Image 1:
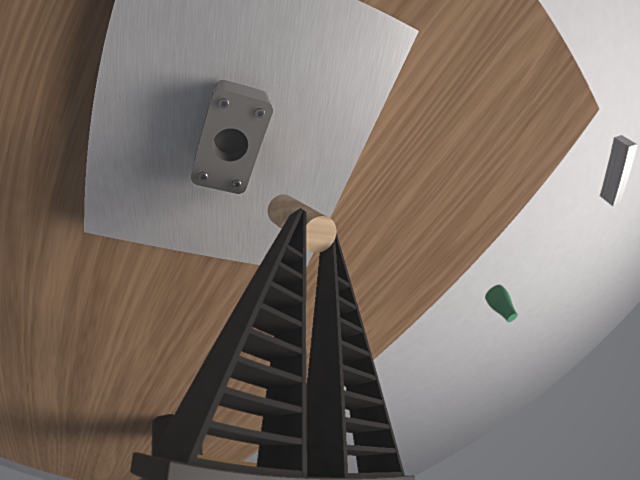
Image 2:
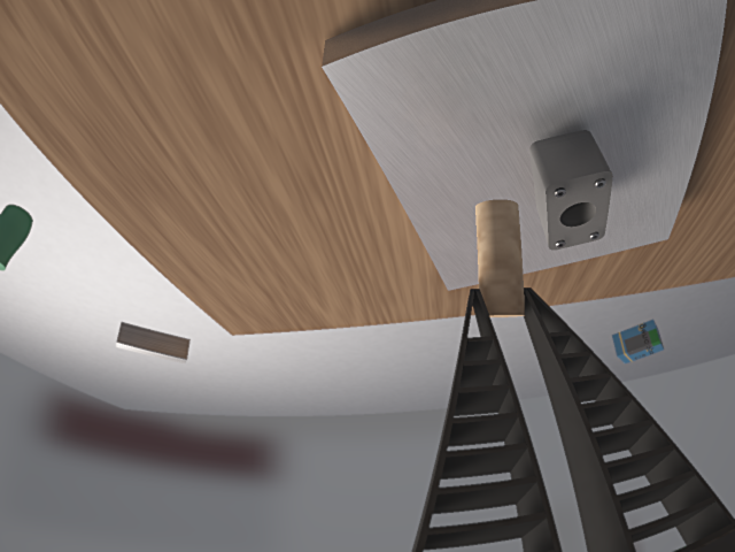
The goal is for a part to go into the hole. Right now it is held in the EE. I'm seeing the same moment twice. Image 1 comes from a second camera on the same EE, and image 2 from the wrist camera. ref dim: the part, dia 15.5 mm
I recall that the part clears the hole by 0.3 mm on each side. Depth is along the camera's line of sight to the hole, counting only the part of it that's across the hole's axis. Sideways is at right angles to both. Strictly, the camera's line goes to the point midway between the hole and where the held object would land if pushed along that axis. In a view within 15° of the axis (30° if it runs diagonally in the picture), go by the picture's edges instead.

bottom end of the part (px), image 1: [282, 209]
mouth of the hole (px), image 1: [230, 145]
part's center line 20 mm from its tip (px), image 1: [299, 221]
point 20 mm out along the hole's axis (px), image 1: [230, 163]
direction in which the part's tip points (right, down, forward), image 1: [-0.48, -0.32, 0.82]
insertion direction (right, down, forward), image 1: [-0.22, -0.58, 0.78]
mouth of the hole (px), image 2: [578, 214]
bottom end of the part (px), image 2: [496, 206]
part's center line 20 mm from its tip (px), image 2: [500, 262]
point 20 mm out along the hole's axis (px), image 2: [593, 256]
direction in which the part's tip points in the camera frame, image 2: [0.01, -0.99, 0.17]
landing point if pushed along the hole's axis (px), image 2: [494, 196]
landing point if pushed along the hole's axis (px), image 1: [280, 204]

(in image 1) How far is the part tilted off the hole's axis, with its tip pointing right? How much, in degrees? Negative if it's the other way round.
-17

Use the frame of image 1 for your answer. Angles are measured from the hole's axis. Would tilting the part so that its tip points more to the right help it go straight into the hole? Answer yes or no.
yes

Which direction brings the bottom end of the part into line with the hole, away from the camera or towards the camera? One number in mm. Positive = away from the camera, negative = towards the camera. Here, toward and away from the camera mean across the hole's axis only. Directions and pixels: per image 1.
-35.9

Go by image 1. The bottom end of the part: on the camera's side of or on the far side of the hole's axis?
far side

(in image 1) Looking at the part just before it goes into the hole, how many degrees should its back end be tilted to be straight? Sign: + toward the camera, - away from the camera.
-13°

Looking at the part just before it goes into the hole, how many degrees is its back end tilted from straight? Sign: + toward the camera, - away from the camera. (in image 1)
+13°
